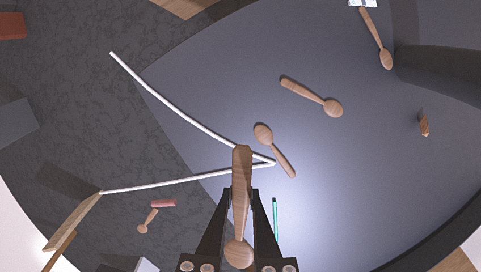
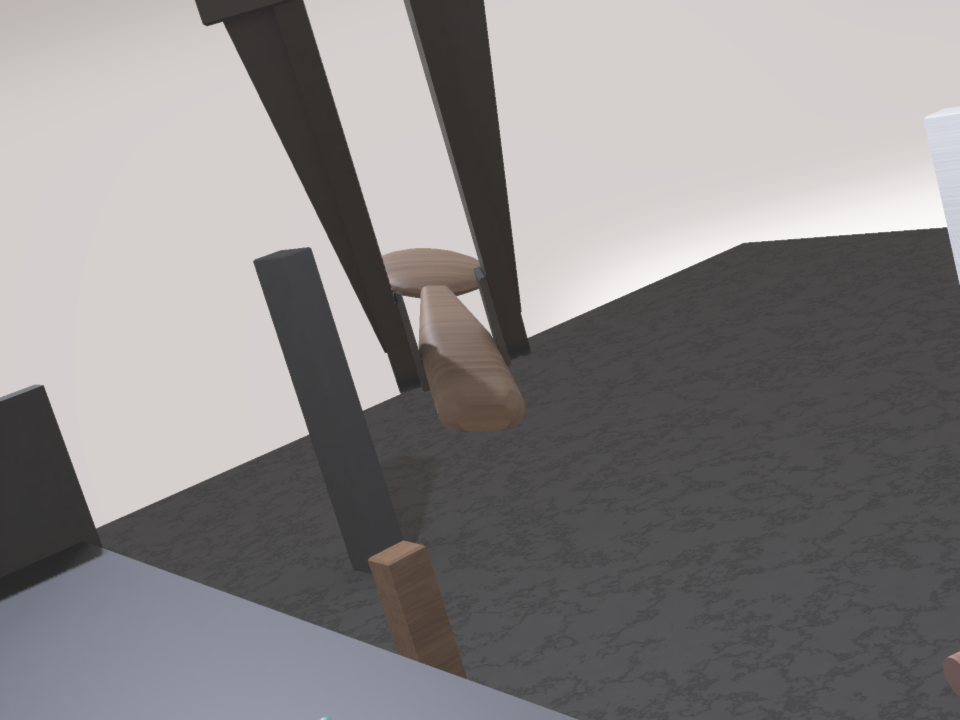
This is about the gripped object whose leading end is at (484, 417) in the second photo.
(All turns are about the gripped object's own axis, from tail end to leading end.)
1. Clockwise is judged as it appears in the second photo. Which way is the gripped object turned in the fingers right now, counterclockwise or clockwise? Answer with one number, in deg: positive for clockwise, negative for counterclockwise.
16
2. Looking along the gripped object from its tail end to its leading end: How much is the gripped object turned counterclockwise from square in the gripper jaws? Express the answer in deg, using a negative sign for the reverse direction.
16
